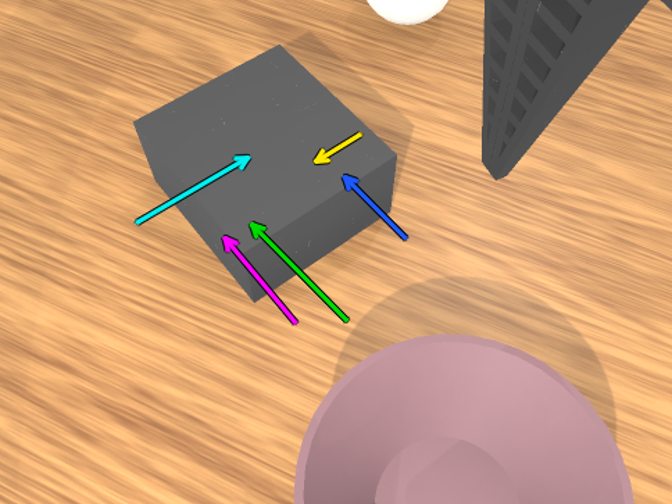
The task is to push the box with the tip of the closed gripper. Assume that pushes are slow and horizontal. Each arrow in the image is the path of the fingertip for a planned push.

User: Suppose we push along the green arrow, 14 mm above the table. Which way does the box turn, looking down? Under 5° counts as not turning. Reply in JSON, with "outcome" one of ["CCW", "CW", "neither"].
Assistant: {"outcome": "CW"}
